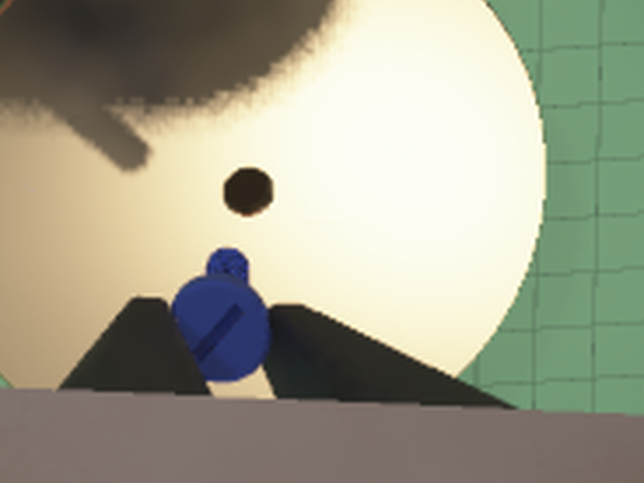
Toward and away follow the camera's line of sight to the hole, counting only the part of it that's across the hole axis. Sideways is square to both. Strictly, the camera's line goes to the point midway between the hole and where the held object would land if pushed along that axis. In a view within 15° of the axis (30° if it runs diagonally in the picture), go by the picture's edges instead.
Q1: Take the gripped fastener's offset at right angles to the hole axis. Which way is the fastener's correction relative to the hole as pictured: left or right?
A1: Right
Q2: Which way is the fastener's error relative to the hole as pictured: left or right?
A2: Left
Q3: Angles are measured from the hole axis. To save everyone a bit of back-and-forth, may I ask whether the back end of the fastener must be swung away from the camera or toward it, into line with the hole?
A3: Away
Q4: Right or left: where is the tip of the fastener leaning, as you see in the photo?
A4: right
